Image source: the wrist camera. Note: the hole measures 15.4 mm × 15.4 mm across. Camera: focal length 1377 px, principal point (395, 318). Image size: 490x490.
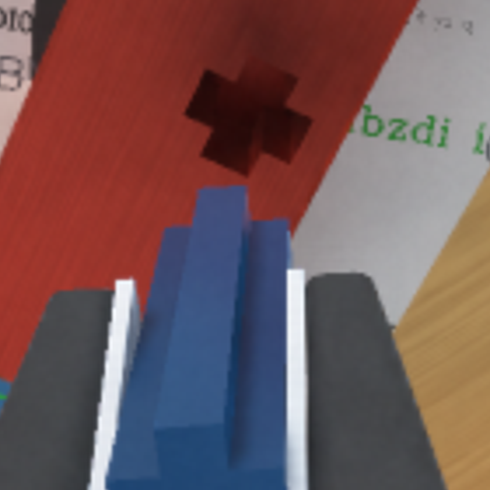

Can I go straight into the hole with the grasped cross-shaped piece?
No. Tilt the grasped cross-shaped piece's rear end 2 deg to the far side, pivoting on its tip. Twist it 31 deg clockwise, as seen from its rear end. Move the grasped cross-shaped piece 0.9 mm right and 3.3 mm to the near side. Then slide it straight in.
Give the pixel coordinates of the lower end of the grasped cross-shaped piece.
(229, 244)
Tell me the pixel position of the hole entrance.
(248, 117)
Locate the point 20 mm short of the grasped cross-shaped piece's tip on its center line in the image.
(219, 322)
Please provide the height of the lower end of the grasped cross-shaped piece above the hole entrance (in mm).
33.0
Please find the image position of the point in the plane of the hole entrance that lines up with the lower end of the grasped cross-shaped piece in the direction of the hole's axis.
(239, 140)
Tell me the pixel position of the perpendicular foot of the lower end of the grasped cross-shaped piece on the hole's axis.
(239, 218)
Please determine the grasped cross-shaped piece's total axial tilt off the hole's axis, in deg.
2
